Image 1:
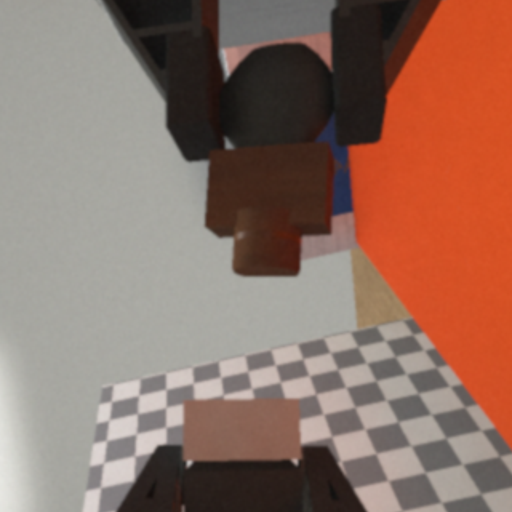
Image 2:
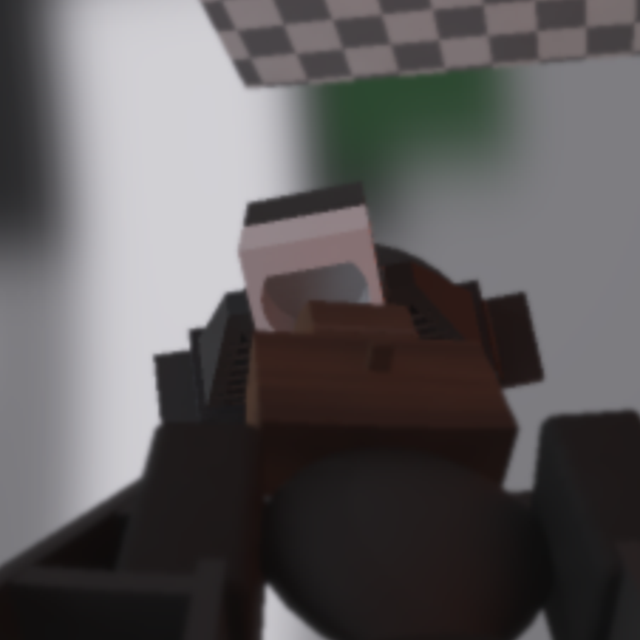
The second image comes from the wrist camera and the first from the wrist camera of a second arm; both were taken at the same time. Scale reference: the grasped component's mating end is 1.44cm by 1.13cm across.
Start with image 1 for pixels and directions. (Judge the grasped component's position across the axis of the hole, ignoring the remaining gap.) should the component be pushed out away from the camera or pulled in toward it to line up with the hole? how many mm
pulled in toward the camera, 8 mm

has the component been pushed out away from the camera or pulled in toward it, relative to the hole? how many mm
pushed out away from the camera, 8 mm

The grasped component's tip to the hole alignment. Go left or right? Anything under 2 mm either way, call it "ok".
Left

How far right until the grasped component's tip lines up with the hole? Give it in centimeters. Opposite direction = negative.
-0.6

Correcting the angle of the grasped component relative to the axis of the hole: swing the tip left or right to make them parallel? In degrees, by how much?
4 degrees right

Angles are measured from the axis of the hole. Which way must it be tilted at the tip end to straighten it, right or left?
right

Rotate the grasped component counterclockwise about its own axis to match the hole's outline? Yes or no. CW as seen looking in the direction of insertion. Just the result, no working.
Yes

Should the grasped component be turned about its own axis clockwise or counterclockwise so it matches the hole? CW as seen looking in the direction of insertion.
Counterclockwise

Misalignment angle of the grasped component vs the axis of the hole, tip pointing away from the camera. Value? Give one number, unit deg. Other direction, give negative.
5

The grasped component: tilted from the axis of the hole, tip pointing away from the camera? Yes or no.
Yes
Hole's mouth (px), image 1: (240, 401)
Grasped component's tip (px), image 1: (265, 273)
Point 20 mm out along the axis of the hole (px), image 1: (238, 298)
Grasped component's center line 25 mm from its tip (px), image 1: (272, 158)
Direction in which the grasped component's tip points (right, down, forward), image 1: [-0.06, 0.99, -0.10]
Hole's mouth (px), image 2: (315, 299)
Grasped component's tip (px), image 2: (352, 330)
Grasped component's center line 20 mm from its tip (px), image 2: (377, 429)
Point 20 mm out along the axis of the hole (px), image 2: (316, 363)
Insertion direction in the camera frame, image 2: [-0.01, -0.25, 0.97]
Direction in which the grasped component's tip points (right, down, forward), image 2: [-0.10, -0.32, 0.94]
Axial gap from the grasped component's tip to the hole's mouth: 2.7 cm
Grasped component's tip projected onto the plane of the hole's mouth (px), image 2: (345, 248)
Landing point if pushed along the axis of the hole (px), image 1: (269, 403)

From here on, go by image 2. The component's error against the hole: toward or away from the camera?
Toward

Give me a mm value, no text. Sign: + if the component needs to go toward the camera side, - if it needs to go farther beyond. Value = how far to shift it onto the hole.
-8
